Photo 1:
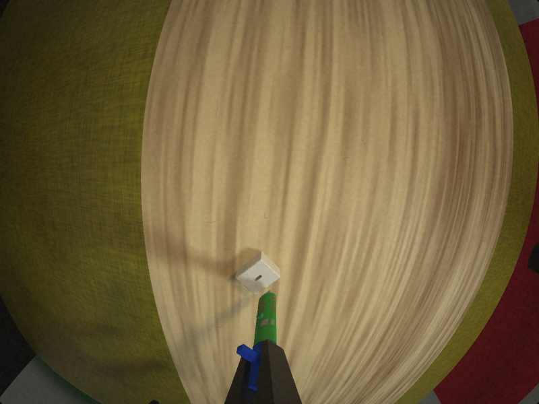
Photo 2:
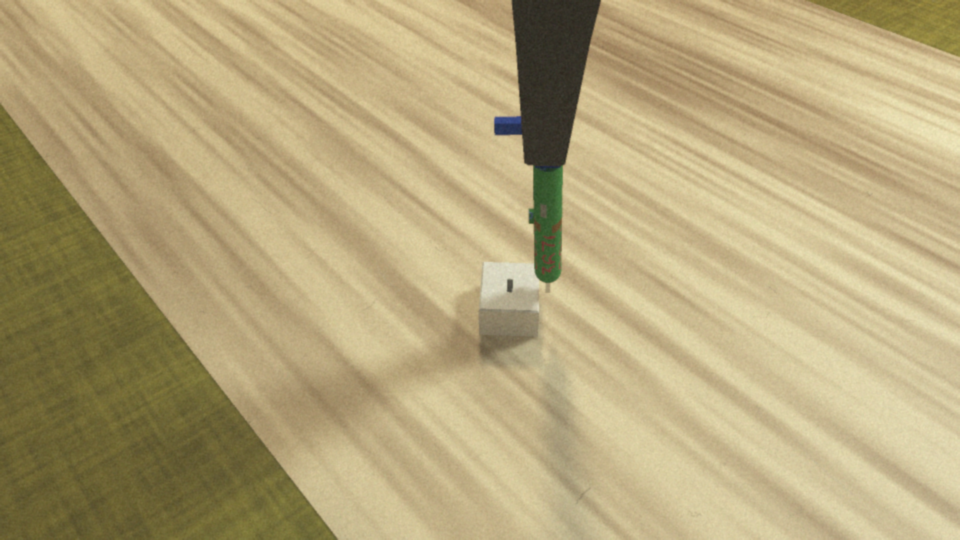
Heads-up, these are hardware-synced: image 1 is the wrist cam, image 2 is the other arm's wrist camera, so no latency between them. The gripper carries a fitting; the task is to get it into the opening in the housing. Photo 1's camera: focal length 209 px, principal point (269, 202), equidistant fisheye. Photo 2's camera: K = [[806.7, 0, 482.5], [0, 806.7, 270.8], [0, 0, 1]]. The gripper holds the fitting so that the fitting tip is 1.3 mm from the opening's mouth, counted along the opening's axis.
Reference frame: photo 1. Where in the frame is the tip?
(267, 292)

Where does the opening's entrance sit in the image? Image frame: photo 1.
(257, 278)

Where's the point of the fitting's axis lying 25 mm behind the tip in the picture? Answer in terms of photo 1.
(265, 329)

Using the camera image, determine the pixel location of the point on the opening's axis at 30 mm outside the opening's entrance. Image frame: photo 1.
(253, 324)

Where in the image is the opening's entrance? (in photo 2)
(509, 285)

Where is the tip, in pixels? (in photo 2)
(547, 287)

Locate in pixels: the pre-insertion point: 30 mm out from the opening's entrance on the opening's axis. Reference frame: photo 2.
(512, 177)

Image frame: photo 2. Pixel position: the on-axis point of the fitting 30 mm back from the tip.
(547, 176)

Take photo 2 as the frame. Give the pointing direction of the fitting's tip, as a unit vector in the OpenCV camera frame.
[0.05, 0.75, 0.66]

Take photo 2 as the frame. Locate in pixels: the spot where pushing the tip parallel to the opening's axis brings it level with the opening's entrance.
(547, 291)

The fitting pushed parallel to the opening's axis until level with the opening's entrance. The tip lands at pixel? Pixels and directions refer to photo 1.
(267, 291)

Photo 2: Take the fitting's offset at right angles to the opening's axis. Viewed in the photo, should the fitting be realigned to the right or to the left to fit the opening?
Left

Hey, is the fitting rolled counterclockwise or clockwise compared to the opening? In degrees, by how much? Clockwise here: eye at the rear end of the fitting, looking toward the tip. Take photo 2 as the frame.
0°

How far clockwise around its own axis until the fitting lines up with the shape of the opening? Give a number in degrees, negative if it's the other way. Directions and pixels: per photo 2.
0

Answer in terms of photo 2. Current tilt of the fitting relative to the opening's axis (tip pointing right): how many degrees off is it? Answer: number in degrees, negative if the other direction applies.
3

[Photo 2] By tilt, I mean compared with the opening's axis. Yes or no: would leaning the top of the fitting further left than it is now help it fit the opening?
no

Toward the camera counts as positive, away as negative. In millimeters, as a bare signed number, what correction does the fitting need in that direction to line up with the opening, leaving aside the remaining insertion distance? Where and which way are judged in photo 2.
-1

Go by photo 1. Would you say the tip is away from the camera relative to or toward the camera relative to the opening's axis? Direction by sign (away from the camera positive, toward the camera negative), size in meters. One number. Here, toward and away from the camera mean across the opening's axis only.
0.007

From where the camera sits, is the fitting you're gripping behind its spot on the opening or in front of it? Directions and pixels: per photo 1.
Behind

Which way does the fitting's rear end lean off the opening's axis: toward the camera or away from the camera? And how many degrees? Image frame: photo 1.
Toward, 3°

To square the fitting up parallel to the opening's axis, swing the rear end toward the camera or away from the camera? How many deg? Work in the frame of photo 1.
Away, 3°
